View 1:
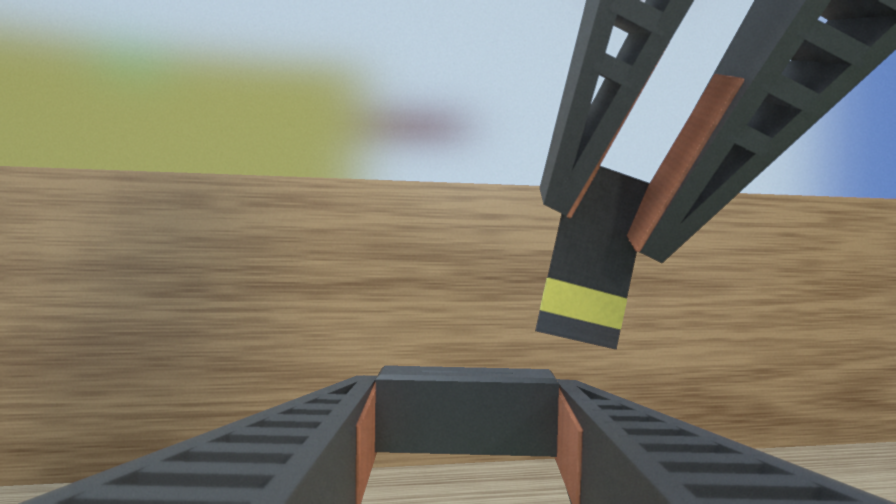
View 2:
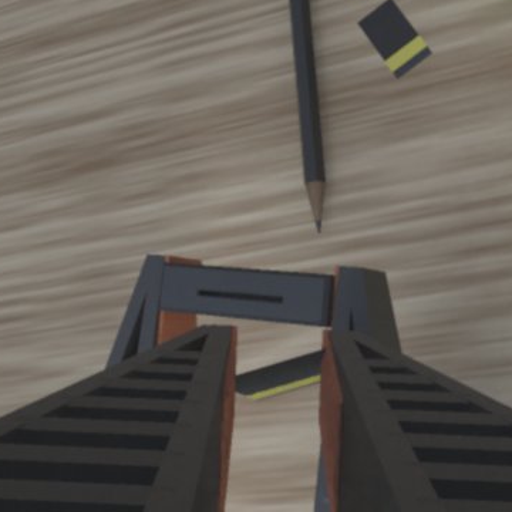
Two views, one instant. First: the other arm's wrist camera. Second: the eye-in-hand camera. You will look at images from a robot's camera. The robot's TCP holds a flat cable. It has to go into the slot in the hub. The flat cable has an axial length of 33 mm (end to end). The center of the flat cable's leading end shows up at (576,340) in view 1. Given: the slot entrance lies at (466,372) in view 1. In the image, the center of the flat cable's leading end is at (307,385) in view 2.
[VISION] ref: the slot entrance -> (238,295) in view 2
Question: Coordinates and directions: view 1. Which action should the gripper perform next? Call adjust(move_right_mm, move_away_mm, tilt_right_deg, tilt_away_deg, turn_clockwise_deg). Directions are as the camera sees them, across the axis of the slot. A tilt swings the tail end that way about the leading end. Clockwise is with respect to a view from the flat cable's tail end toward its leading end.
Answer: adjust(-21.4, 13.0, -11, -8, 23)
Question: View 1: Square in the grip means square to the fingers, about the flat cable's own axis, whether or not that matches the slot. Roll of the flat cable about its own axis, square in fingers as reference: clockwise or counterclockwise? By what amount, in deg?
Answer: 17 degrees counterclockwise
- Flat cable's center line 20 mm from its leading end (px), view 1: (599,236)
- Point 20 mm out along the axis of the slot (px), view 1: (468,277)
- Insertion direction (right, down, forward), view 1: [-0.02, 1.00, 0.05]
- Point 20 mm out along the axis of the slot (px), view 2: (189,288)
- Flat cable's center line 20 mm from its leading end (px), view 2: (286,374)
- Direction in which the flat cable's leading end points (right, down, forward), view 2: [0.22, 0.31, 0.93]
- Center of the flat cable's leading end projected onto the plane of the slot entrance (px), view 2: (327,384)
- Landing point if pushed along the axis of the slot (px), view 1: (575,392)
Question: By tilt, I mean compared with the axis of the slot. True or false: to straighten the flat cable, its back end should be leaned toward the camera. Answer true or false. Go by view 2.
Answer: false
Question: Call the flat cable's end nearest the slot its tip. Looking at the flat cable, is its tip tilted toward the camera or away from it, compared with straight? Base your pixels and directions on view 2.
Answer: away
